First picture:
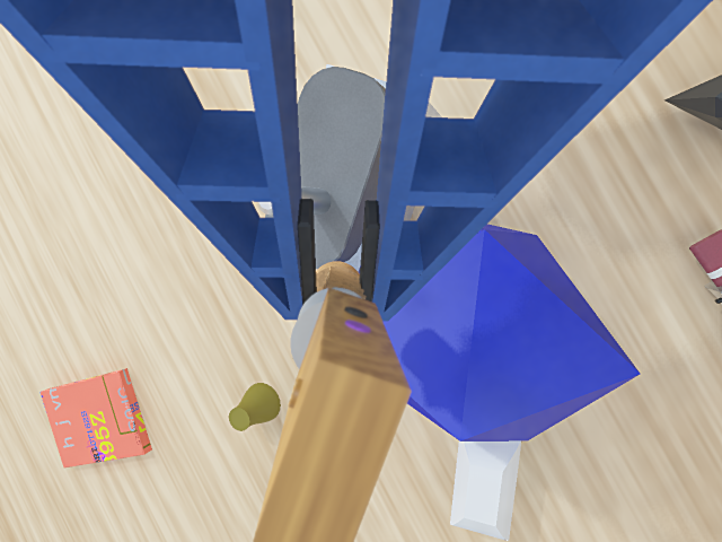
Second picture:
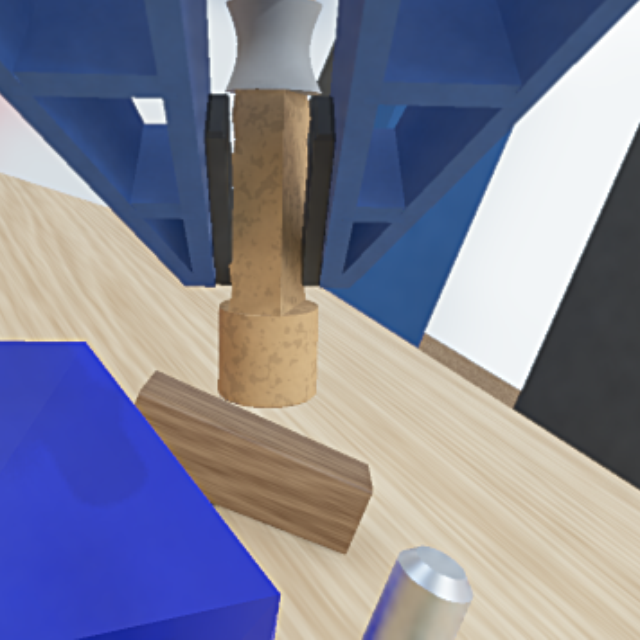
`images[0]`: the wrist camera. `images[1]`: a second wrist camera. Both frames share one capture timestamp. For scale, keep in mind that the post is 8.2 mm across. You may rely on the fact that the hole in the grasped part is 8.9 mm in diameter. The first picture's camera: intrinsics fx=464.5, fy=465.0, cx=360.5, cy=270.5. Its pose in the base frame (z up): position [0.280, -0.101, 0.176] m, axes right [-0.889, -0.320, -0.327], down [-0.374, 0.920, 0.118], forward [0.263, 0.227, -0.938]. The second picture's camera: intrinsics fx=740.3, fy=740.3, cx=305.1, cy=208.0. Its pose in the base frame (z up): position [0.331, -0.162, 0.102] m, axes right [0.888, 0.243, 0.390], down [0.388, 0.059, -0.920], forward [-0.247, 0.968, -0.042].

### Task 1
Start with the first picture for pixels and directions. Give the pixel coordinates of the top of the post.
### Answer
(267, 198)
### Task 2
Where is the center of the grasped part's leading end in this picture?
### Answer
(336, 287)
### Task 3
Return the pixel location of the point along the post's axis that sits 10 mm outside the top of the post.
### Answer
(245, 197)
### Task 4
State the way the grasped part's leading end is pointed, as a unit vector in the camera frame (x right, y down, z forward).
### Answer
[-0.05, -0.12, 0.99]
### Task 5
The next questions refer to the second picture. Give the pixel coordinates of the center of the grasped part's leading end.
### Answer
(267, 392)
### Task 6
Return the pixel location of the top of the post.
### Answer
(440, 562)
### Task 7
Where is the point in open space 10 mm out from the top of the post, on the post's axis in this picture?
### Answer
(480, 473)
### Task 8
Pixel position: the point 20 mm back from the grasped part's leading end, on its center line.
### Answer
(270, 236)
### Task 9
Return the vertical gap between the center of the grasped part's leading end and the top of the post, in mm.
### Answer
3.6
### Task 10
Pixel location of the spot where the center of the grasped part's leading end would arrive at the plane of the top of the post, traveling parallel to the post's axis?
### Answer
(256, 417)
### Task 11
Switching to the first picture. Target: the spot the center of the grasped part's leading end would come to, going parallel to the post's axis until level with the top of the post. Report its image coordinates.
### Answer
(342, 285)
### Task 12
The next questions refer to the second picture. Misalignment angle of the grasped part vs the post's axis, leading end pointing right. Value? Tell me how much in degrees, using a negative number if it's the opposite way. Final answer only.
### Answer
20.8
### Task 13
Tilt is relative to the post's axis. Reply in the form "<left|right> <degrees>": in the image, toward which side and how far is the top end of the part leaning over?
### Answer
left 20.8
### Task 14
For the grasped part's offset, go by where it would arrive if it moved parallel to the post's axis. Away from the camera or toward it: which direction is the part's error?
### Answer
Away from the camera.
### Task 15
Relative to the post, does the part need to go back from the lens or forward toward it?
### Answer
Forward toward the lens, 14.7 mm.
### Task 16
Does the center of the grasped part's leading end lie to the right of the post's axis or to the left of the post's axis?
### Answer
Left
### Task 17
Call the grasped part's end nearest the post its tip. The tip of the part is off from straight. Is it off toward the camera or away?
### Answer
away
